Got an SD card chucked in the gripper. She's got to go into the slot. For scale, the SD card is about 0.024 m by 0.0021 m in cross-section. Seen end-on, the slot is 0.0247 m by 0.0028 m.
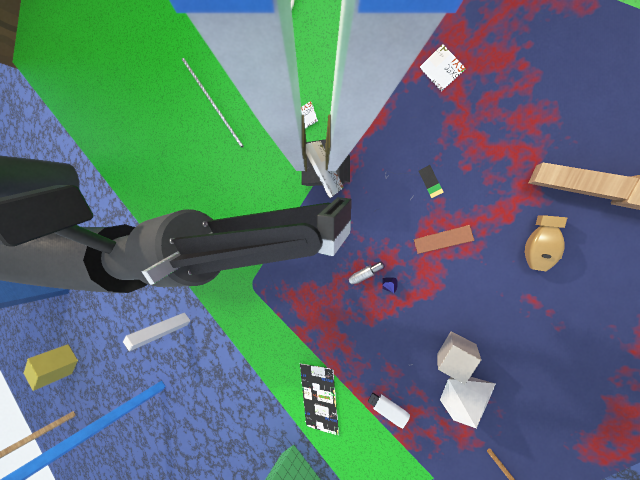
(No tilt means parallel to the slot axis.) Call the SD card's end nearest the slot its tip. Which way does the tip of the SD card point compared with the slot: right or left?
Right

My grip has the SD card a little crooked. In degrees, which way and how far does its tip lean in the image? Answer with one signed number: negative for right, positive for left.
-28.1°

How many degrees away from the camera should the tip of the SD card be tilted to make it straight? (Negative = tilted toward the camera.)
12.7°

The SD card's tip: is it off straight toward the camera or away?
Toward, by 12.7°.

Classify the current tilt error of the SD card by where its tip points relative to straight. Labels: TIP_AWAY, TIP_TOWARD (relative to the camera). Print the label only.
TIP_TOWARD

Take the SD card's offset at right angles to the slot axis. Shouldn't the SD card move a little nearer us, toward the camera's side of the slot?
Yes

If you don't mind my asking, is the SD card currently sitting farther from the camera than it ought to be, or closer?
farther
